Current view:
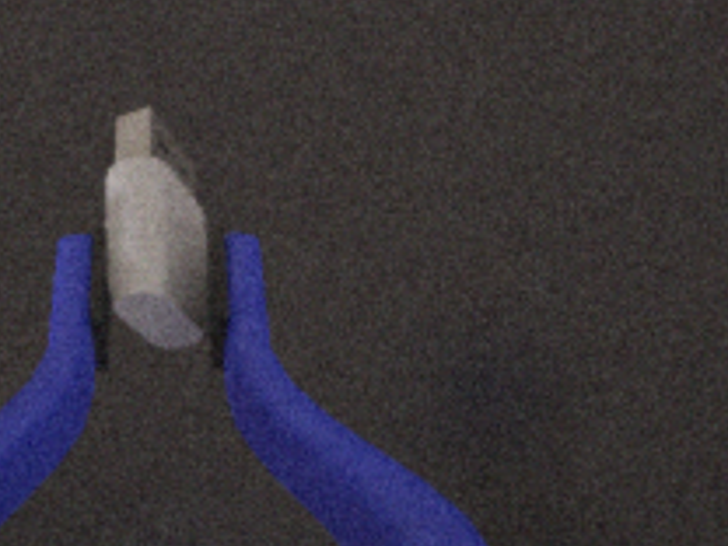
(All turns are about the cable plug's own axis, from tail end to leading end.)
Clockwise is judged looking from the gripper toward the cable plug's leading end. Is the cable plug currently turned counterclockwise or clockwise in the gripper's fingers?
counterclockwise
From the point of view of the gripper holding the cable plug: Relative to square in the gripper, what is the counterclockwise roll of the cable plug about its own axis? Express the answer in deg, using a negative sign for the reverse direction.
26
